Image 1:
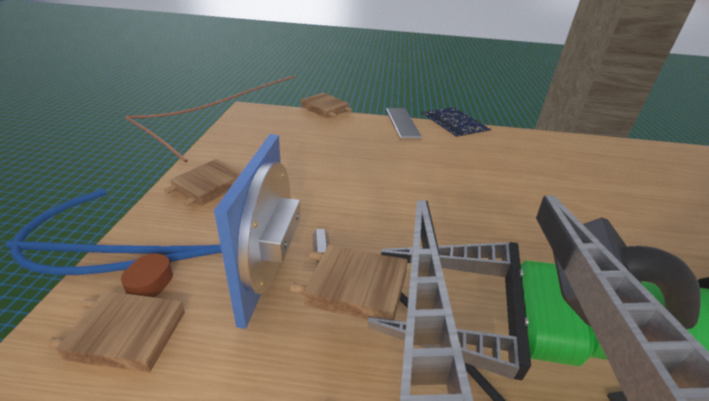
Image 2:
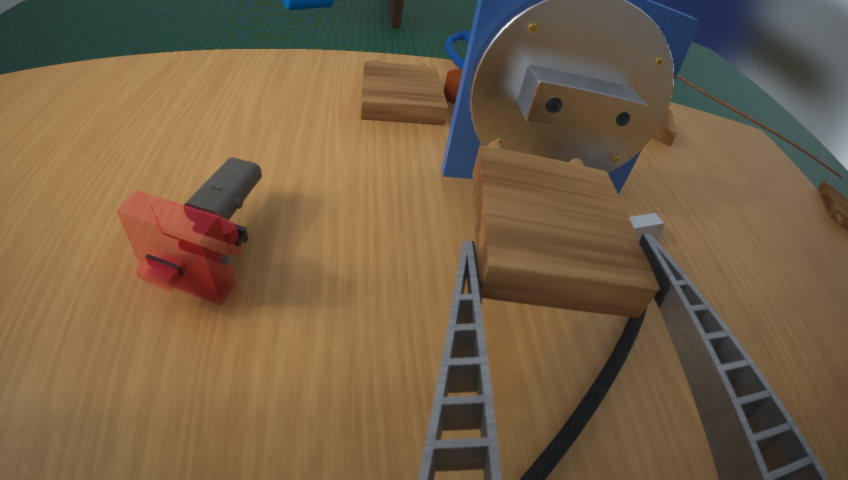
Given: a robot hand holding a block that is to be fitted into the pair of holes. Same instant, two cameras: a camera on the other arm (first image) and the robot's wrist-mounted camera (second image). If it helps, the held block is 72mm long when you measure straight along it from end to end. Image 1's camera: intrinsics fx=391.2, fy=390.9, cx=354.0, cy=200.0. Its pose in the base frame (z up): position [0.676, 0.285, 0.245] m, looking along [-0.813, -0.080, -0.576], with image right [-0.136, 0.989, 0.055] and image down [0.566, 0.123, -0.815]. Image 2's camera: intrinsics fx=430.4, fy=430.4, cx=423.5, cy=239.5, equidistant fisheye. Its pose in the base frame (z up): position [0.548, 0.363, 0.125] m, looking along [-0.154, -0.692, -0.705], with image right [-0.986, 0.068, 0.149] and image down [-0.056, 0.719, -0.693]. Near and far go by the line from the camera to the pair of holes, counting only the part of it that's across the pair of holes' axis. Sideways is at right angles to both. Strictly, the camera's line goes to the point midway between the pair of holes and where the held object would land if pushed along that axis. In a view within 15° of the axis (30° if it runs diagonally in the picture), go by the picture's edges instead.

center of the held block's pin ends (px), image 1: [301, 270]
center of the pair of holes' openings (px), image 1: [291, 229]
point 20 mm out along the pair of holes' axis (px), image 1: [318, 233]
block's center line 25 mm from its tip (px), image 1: [334, 277]
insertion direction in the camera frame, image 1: [-0.99, -0.12, 0.08]
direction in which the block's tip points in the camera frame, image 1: [-0.96, -0.15, 0.24]
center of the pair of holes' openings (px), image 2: [590, 112]
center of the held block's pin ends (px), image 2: [536, 155]
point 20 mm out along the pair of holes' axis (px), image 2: [609, 139]
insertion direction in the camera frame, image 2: [-0.07, -0.72, 0.69]
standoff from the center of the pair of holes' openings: 13 mm
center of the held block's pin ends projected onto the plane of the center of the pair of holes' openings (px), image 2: [528, 138]
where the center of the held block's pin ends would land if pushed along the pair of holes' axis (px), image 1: [284, 267]
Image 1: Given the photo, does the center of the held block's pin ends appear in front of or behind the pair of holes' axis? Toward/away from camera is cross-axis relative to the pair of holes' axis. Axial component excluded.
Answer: in front
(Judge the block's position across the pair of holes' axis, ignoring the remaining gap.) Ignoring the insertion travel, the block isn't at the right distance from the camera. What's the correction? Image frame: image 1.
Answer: Move it farther from the camera.
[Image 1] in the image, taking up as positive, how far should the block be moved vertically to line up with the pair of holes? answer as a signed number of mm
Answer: +28 mm
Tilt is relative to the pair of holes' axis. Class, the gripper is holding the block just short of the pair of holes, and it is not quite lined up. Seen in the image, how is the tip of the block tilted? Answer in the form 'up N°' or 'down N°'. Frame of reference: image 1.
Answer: up 3°
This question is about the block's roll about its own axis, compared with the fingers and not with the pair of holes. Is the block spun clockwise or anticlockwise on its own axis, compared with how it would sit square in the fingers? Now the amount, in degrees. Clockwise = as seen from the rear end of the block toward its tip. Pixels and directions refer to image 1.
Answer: 11° clockwise
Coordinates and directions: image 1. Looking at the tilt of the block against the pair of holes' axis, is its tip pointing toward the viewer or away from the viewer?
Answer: away
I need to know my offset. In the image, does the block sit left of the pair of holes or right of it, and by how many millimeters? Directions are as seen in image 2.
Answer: Left of it, 28 mm
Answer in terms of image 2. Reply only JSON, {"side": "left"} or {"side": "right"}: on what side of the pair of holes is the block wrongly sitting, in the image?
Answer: {"side": "left"}
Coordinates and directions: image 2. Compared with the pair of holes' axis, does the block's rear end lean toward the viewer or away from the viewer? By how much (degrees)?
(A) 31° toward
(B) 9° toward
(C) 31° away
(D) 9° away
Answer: B
